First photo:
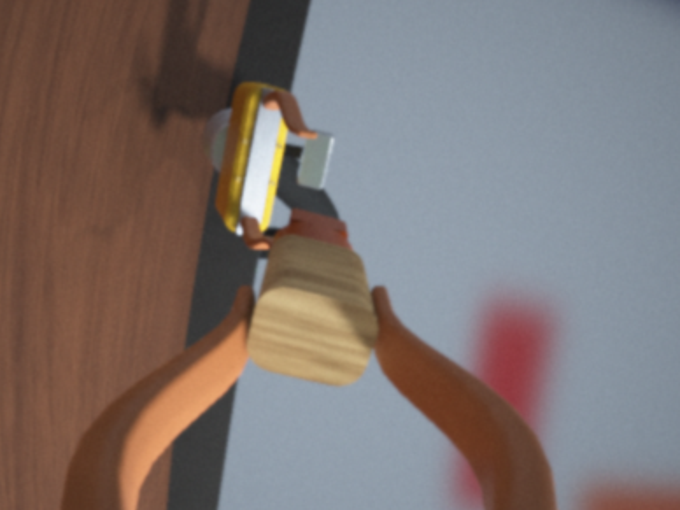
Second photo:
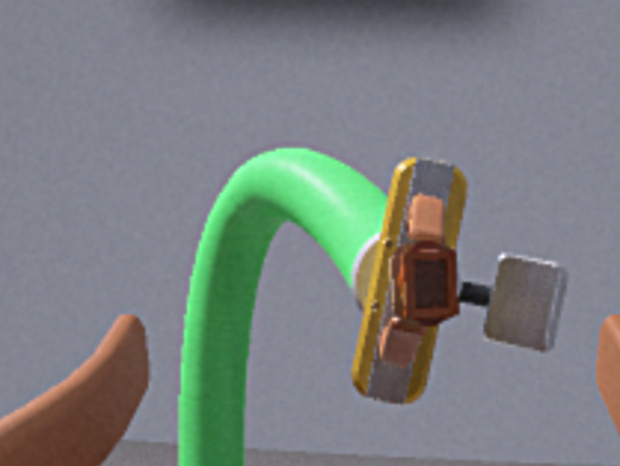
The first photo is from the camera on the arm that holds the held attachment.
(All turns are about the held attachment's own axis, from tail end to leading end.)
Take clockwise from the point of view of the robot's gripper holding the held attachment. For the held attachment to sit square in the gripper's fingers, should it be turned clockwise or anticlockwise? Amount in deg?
15.0 deg anticlockwise

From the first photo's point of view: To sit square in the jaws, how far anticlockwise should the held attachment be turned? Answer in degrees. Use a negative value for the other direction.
+15.0

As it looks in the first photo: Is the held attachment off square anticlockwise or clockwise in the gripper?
Clockwise

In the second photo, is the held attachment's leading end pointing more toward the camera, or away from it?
Toward
